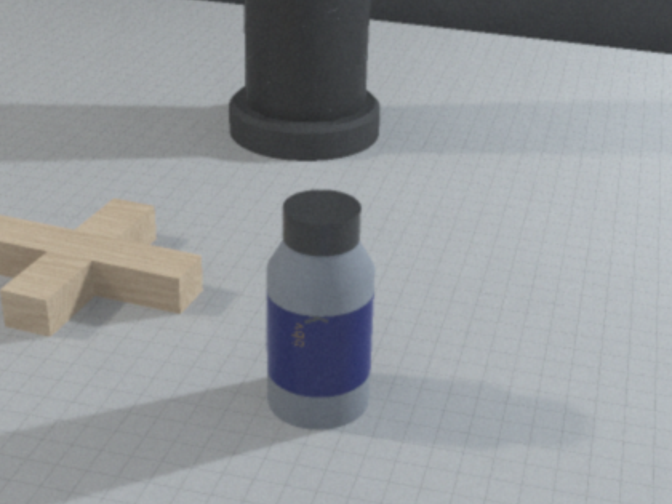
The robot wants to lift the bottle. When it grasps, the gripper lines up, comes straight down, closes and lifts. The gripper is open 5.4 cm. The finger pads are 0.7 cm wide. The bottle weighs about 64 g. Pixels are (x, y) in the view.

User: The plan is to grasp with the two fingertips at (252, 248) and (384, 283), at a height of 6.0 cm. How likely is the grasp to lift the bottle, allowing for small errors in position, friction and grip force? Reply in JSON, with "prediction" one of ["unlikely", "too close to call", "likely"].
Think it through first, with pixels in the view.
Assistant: Way in: clear.
The fingers overlap it by 2.4 cm from their tips.
Width at the pads: 3.6 cm
Once gripped, the pads press on it about 30° from head-on.
Weight: about 64 g
Center of mass: (320, 316), 0.1 cm horizontally from the middle of where it's gripped
The pads can hold that.
Answer: {"prediction": "likely"}
